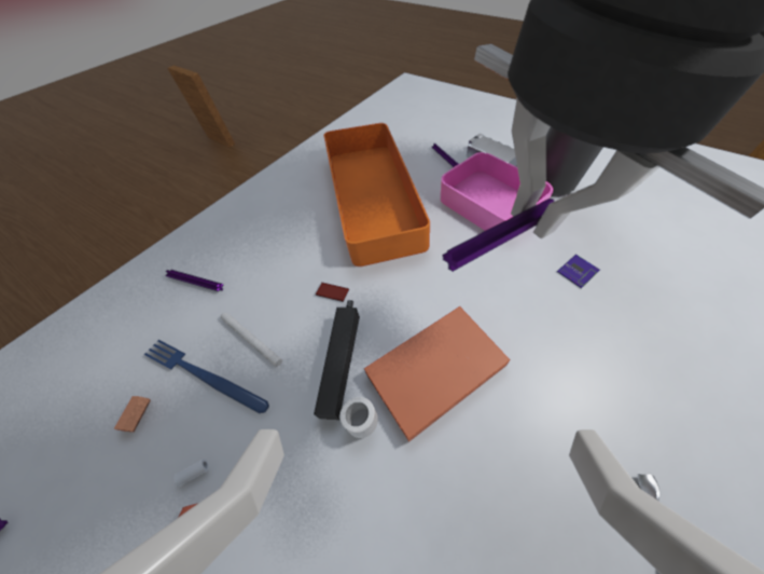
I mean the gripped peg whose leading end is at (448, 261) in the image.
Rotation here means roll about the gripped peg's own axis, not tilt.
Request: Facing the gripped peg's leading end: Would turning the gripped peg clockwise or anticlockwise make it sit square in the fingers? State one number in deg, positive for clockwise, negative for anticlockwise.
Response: 23
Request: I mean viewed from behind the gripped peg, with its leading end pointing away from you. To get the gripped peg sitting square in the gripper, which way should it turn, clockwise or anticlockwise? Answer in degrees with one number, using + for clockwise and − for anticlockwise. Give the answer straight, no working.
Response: -23
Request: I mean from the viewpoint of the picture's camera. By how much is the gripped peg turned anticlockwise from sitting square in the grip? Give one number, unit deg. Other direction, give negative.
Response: 23
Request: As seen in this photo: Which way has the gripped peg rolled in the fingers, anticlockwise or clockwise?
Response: Anticlockwise
